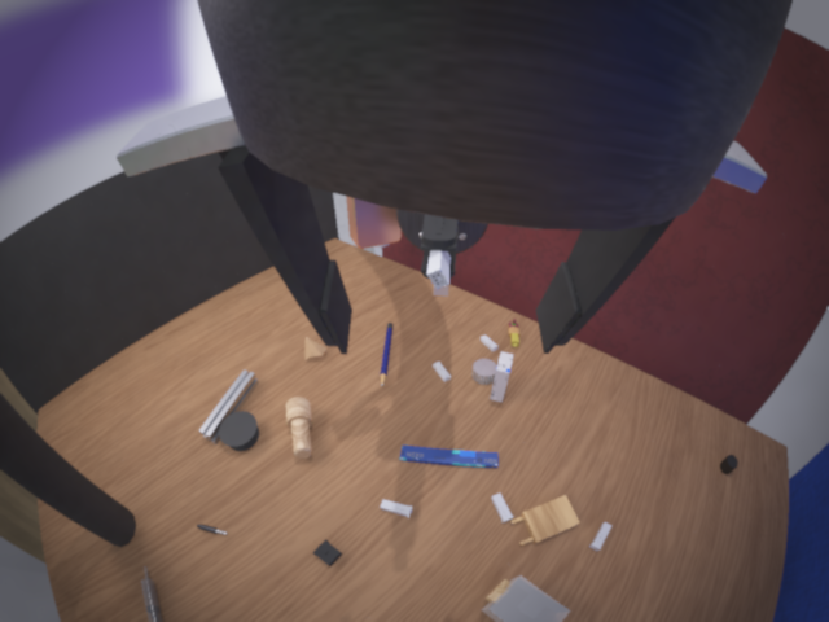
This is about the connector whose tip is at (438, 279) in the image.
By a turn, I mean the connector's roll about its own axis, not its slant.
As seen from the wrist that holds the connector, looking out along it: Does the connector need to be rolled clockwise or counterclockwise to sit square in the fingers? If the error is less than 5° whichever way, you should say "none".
counterclockwise

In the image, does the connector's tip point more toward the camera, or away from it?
toward

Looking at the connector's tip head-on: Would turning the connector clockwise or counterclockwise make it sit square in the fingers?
clockwise
